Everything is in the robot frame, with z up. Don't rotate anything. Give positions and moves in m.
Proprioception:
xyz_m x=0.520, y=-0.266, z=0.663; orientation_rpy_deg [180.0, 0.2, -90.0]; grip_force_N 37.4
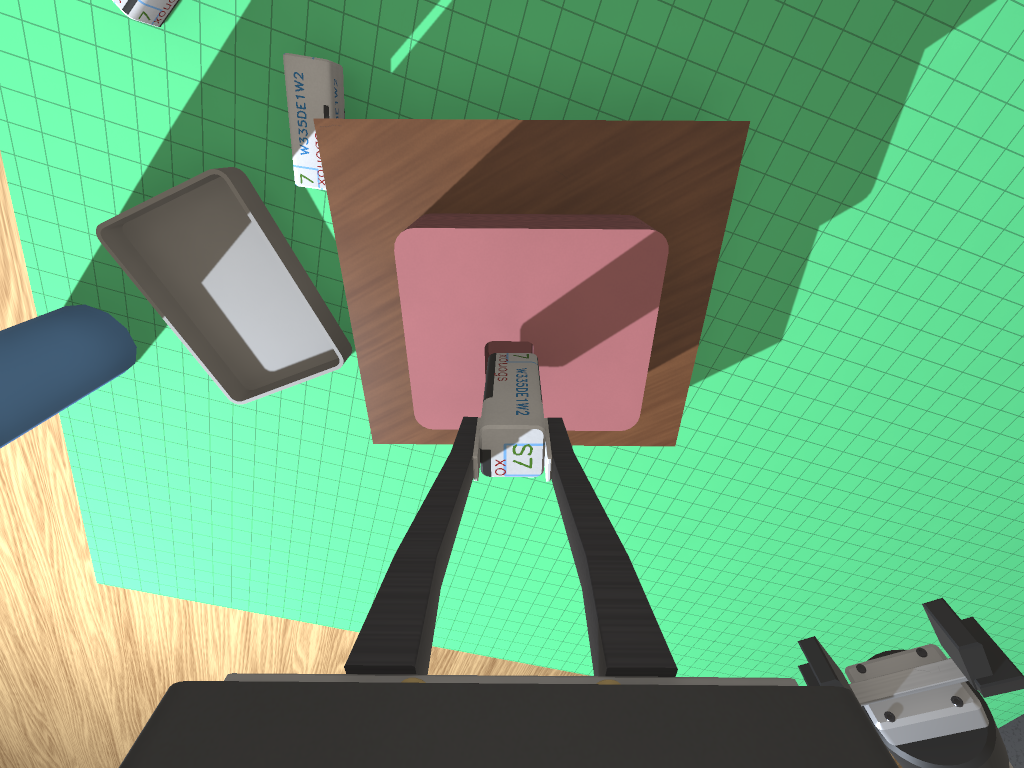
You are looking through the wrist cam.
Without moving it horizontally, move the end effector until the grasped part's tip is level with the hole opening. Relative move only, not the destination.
x=0.000, y=0.000, z=-0.009
